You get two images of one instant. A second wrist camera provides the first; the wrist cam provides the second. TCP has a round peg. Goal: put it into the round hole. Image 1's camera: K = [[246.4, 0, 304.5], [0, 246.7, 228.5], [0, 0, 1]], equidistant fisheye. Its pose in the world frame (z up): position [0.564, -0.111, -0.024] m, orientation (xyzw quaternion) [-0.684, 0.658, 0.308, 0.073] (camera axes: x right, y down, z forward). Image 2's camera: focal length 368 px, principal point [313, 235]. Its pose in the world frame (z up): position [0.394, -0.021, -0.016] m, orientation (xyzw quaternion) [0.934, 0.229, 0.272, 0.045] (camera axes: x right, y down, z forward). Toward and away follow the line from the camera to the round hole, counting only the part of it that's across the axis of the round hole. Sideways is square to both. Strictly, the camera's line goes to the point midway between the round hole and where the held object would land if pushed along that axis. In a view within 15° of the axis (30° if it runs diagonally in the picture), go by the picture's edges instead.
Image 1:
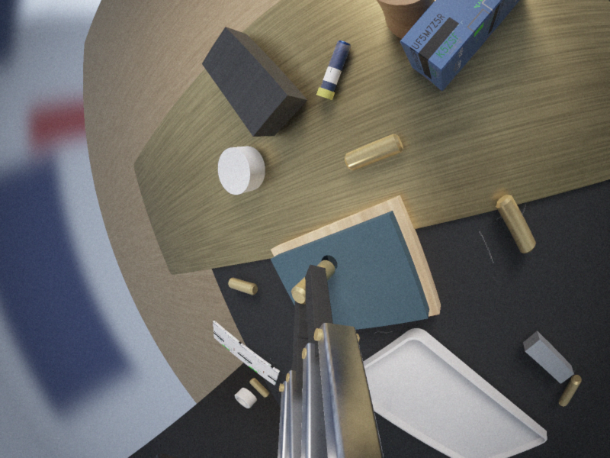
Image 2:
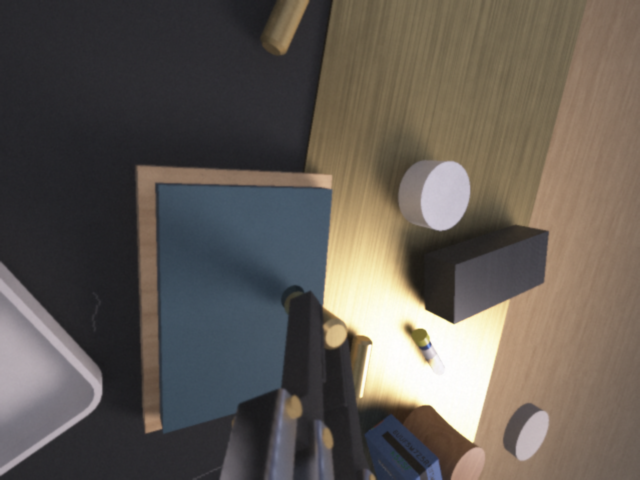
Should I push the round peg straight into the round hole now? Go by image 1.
No. Tilt the round peg's tail end 3 degrees toward the viewer, pivoting on its tip. Move the round peg 1.3 mm toward the top of the picture. Then slide it straight in.
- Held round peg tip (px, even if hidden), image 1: [328, 266]
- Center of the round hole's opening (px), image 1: [329, 263]
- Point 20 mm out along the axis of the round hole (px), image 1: [315, 276]
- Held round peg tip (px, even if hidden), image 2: [295, 303]
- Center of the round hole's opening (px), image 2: [293, 297]
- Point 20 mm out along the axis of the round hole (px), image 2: [314, 314]
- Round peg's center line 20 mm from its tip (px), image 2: [315, 319]
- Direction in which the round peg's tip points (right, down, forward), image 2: [-0.45, -0.16, 0.88]
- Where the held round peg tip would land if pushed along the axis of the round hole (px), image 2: [291, 300]
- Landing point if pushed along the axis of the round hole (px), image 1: [331, 264]
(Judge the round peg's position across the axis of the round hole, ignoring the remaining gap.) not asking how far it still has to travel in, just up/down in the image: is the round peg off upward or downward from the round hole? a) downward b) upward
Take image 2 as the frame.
a
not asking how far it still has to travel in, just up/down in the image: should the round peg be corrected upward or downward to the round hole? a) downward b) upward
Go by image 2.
b
